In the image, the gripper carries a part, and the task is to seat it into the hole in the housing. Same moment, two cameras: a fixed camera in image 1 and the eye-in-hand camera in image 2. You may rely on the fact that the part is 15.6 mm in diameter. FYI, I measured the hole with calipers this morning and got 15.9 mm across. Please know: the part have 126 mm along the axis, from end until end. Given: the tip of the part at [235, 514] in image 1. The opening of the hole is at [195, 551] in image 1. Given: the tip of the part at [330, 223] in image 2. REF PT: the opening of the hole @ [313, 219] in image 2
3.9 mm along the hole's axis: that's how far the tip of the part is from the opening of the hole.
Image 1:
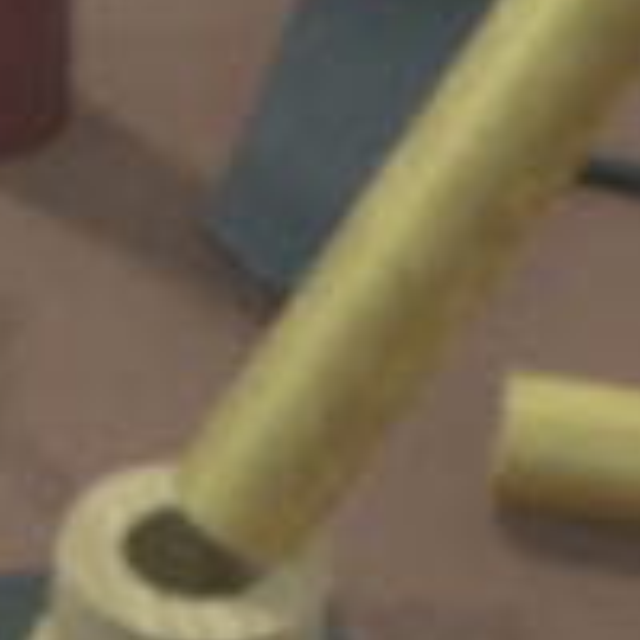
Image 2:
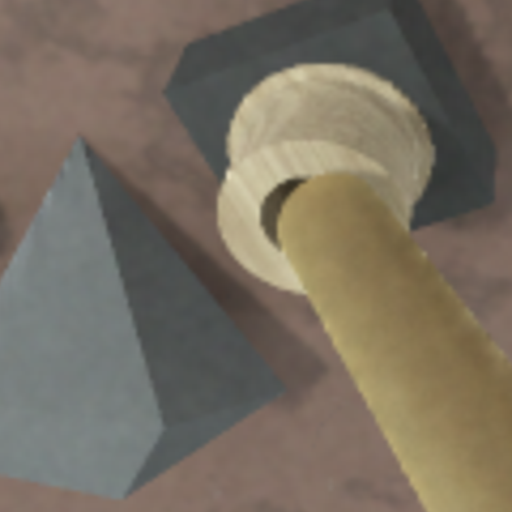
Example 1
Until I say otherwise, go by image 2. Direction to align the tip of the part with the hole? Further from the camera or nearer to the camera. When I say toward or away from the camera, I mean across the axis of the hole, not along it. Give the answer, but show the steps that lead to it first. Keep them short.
Image 2: leading end at [330, 223], hole at [313, 219]
Image 1: leading end at [235, 514], hole at [195, 551]
Let g be the gap along the axis, d the offset away from image 2's camera, and s the offset to the right in image 2
s ≈ 2.6 mm
In image 2 it looks -0.1 mm out along the axis: 0.62 g + 0.78 d - 0.01 s = -0.1
In image 1 it looks 4.3 mm out along the axis: 0.77 g - 0.6 d - 0.22 s = 4.3
Solving: g = 3.9 mm, d = -3.2 mm
So: Further
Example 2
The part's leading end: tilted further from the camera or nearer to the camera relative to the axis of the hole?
Further
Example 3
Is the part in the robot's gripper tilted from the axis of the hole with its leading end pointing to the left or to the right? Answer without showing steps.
Left
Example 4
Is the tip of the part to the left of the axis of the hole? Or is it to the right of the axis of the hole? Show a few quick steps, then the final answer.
Leading end at [330, 223], hole at [313, 219]
Gap along the axis ≈ 3.9 mm
Pushed straight in, it lands at [334, 206]
Its miss has a component of 17.7 px to the right
Scale that way ≈ 6.78 px/mm
Offset = 17.7 / 6.78 = 2.6 mm
So: Right
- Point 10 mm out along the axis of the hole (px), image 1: [205, 477]
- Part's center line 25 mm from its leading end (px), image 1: [366, 329]
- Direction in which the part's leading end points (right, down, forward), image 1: [-0.46, 0.71, 0.53]
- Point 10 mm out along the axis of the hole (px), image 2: [301, 263]
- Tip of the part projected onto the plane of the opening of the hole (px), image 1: [231, 543]
